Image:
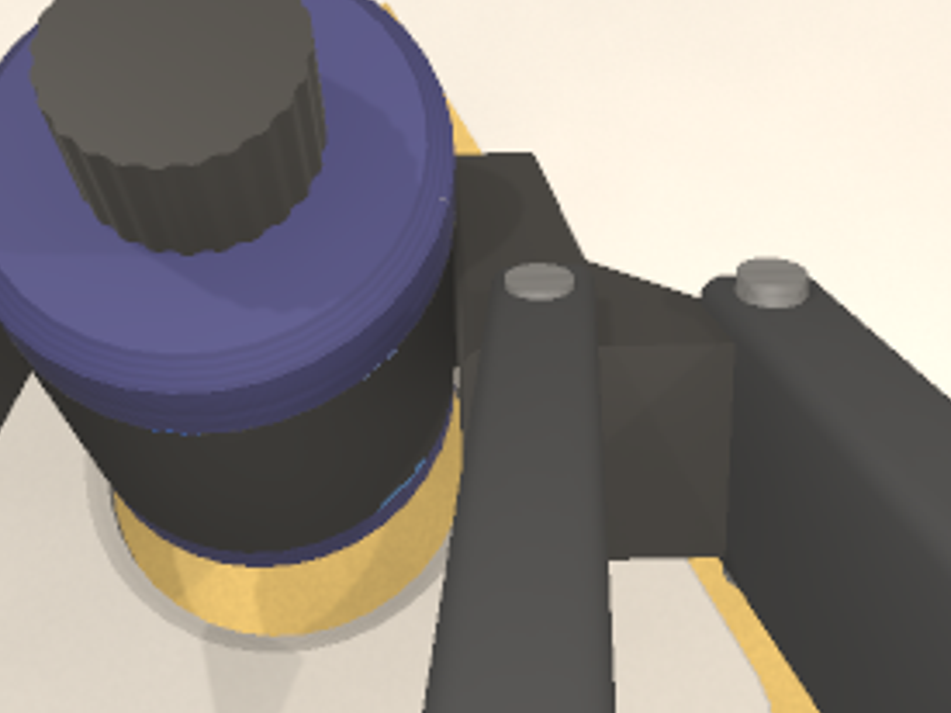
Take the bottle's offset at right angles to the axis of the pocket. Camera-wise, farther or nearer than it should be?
Farther
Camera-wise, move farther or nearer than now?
Nearer
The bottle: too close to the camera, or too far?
Too far
